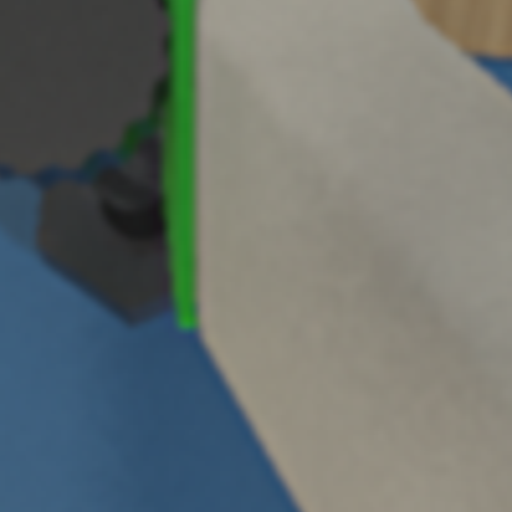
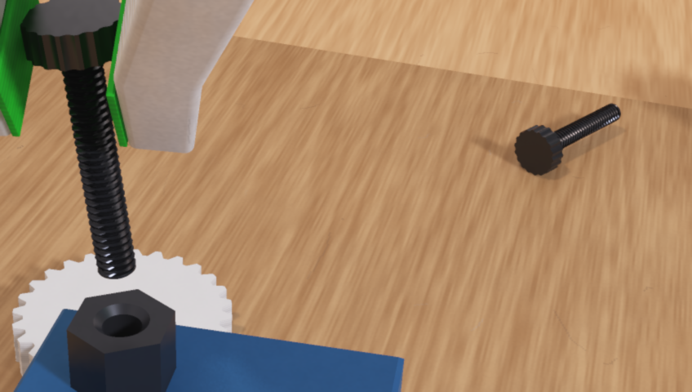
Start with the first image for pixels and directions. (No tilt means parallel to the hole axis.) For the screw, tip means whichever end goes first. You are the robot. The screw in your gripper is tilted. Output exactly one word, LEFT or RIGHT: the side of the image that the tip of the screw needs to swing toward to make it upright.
LEFT
